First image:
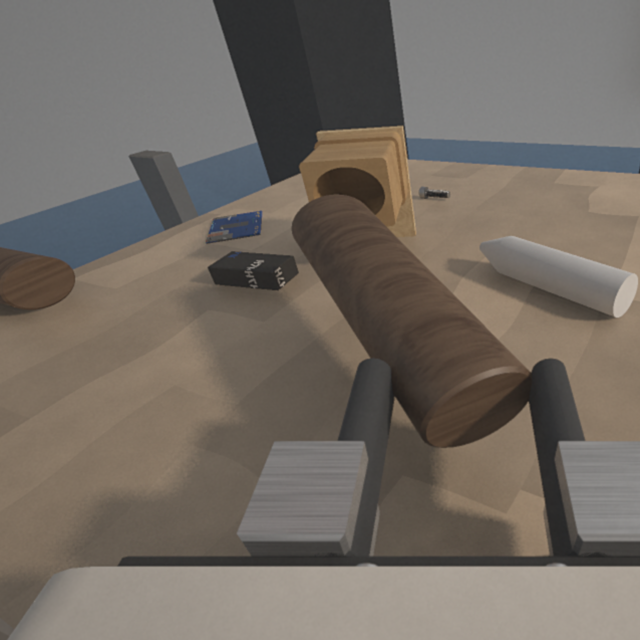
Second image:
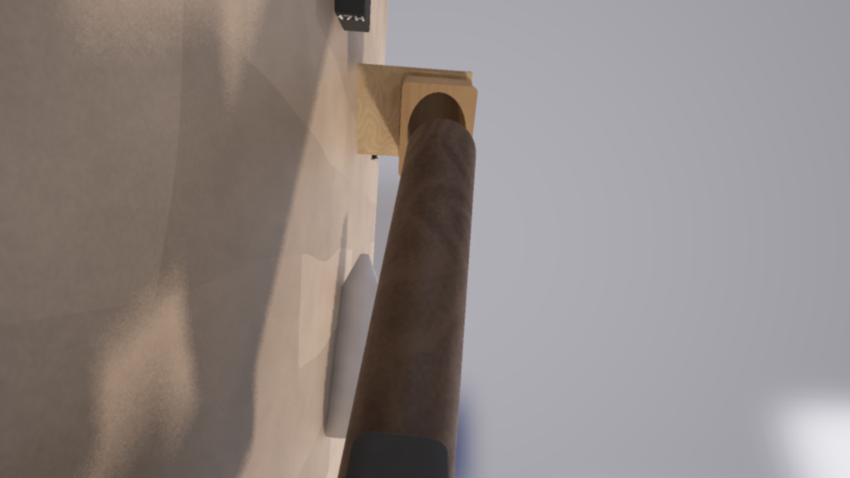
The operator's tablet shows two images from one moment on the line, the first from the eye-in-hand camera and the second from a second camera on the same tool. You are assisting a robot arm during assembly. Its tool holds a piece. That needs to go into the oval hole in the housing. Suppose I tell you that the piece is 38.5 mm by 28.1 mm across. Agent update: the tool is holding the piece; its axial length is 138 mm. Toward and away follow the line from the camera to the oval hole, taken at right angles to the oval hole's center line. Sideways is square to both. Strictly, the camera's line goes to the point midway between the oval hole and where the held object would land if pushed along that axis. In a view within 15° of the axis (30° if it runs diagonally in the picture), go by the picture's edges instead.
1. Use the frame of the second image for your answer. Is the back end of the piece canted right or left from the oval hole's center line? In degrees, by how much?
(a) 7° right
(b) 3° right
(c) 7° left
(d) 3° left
c

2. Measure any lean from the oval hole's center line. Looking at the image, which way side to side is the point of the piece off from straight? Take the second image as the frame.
Right

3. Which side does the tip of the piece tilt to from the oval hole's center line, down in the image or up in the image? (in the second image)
Up

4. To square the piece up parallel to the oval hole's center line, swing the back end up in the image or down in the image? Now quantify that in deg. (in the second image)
29° up

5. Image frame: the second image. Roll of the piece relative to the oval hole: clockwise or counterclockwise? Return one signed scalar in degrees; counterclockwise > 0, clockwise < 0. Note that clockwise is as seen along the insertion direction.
-3
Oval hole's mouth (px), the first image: (349, 195)
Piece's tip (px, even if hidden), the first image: (331, 224)
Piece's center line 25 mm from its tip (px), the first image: (349, 246)
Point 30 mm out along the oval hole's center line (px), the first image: (337, 214)
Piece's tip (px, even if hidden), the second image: (440, 155)
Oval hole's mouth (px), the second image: (436, 134)
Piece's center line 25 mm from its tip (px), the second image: (434, 202)
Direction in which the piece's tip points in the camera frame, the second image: [0.12, -0.81, 0.58]
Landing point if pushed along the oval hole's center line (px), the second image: (436, 134)
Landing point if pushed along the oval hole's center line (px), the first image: (349, 195)

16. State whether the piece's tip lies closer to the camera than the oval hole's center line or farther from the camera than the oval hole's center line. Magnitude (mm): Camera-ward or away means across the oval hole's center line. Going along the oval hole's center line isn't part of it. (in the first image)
0.1 mm closer
